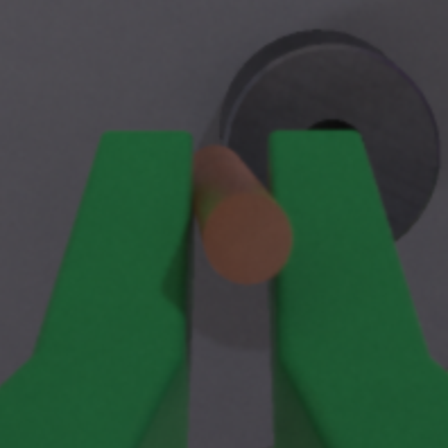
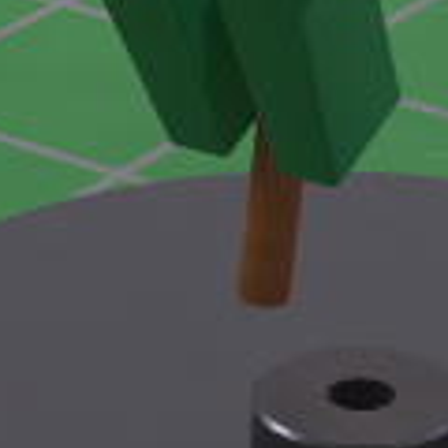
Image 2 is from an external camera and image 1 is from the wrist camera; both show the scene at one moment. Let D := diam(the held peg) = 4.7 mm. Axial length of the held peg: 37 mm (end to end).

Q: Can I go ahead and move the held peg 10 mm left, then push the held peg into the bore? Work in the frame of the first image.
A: No. That move goes the wrong way. Tilt the held peg's tail end 7° down in the image, pivoting on its leading end. Shift the held peg 10 mm right. Then guide it straight in.
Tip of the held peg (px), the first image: [214, 175]
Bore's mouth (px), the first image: [332, 153]
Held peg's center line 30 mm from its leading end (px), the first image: [238, 221]
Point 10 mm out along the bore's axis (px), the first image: [345, 178]
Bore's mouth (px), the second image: [360, 394]
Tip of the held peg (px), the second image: [262, 297]
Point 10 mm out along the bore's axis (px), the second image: [363, 289]
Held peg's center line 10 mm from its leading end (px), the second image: [275, 189]
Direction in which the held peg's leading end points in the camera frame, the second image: [-0.13, 0.96, 0.24]
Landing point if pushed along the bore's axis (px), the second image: [261, 364]
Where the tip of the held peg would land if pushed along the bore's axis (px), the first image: [213, 159]

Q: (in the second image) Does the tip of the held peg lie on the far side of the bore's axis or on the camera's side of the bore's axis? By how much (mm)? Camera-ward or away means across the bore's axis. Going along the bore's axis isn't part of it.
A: Far side, 5 mm

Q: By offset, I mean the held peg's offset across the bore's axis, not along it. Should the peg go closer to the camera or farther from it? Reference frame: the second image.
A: Closer
